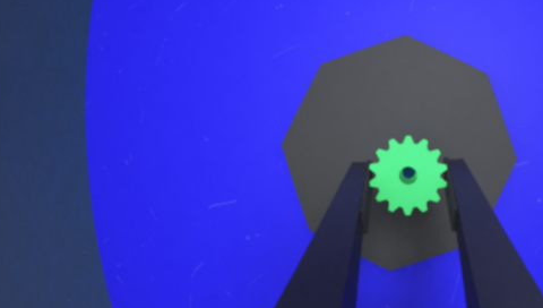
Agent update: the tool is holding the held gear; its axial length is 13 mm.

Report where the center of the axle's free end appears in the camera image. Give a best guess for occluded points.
(408, 172)
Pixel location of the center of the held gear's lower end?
(408, 174)
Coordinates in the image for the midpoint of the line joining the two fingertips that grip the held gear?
(408, 169)
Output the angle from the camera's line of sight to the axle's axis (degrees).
1.3
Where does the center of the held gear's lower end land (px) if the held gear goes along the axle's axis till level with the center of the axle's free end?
(408, 174)
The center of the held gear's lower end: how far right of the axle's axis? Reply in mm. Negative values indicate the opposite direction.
-0.1
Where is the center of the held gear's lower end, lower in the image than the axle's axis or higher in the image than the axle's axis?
lower
